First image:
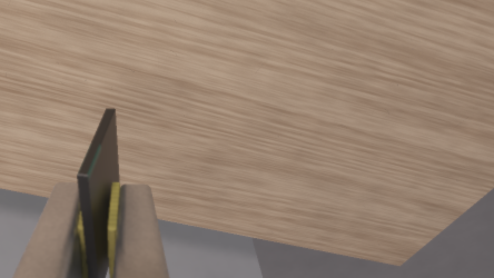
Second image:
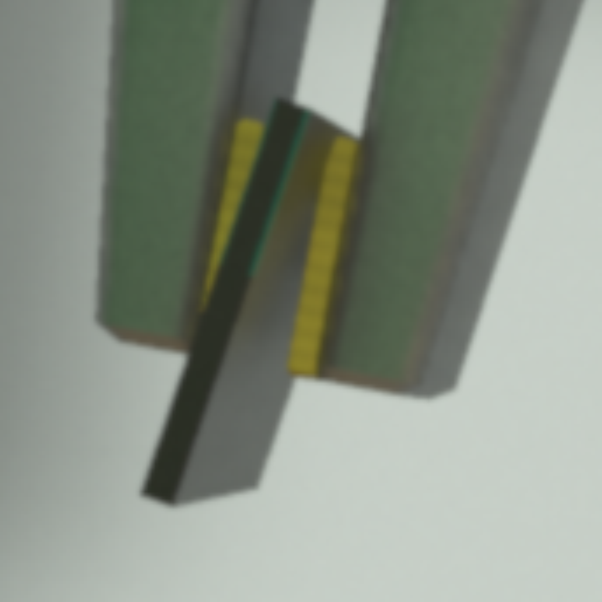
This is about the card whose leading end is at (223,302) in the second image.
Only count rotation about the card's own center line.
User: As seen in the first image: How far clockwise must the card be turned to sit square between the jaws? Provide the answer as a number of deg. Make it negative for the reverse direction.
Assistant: -9

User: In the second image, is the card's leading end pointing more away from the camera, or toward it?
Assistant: toward
